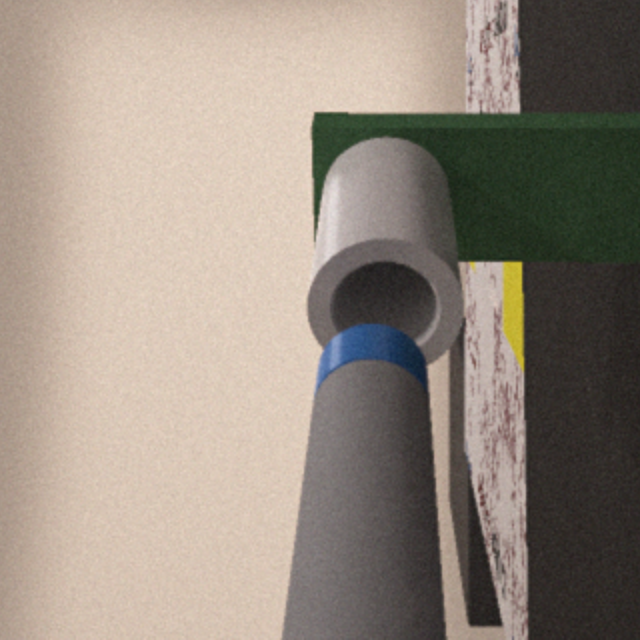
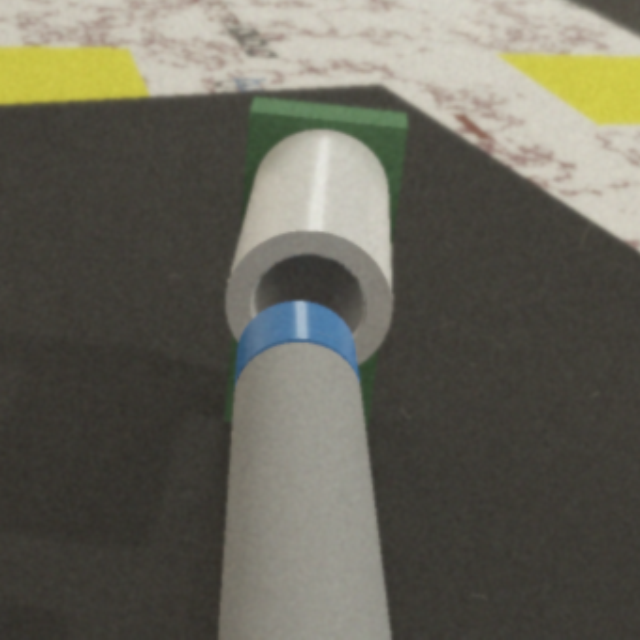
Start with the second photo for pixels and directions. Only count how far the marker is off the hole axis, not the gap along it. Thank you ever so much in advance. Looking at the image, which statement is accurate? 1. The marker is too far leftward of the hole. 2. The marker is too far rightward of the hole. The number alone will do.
1

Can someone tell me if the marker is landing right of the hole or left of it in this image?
It's landing left of it.

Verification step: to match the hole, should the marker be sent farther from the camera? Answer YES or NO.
YES

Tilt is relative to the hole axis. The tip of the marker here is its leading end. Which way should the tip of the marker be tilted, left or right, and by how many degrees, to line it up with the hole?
Right, 4.5 degrees

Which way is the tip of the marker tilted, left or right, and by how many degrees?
Left, 4.5 degrees
